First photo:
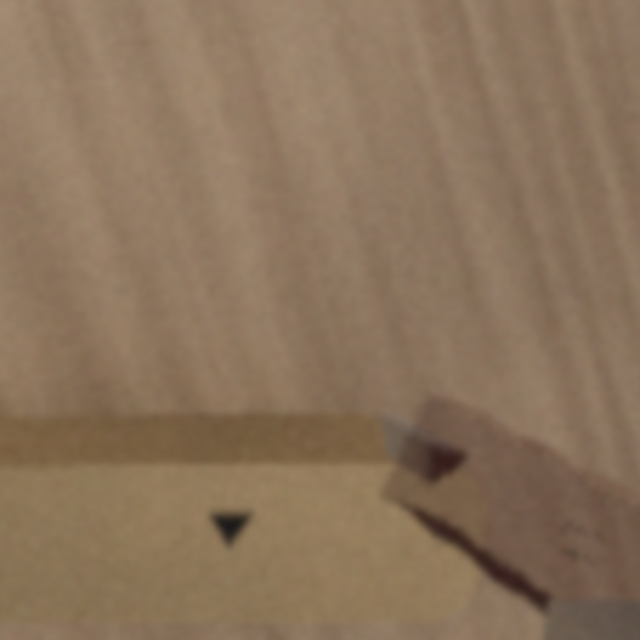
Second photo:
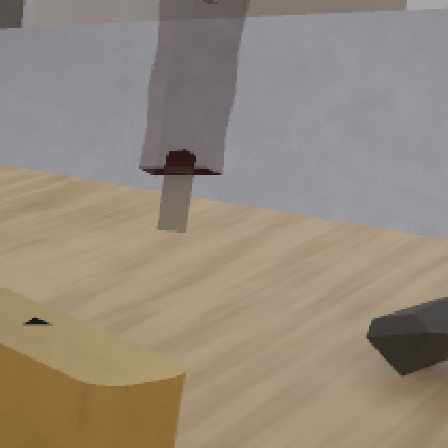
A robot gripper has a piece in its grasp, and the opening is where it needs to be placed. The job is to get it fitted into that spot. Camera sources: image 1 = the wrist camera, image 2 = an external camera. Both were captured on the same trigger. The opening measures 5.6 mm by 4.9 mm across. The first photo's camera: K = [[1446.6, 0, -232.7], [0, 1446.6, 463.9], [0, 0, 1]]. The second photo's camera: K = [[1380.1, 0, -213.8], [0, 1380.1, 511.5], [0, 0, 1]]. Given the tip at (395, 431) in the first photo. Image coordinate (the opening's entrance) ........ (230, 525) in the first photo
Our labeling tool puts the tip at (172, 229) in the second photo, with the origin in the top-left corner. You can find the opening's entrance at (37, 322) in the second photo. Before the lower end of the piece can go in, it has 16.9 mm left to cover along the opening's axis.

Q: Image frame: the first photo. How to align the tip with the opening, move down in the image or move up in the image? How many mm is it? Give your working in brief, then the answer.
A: Tip at (395, 431), opening at (230, 525)
Gap along the axis ≈ 16.9 mm
Pushed straight in, it lands at (338, 395)
Its miss has a component of 131.4 px up in the image
Scale that way ≈ 7.94 px/mm
Offset = 131.4 / 7.94 = 16.5 mm
So: 16.5 mm down
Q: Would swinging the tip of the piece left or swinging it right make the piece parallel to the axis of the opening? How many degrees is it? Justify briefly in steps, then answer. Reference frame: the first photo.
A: Tip at (395, 431)
30 mm back along its center line: (530, 516)
If it were straight, that would be at (532, 516)
The difference has a component of 2.4 px left
At about 11.3 px/mm, that's 2.4 / 11.3 = 0.2 mm
Its rear end leans asin(0.2 / 30) = 0° that way
So: 0°
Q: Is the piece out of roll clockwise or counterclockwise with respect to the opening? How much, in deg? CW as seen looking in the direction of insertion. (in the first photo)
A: Unclear from this view: probably between 33° clockwise and 5° clockwise. I'd look again from closer, or from another side.
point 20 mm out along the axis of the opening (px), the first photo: (284, 583)
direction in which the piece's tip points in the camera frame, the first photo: [0.02, -0.27, 0.96]
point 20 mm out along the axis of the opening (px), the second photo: (49, 204)
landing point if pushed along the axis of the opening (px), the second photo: (157, 329)
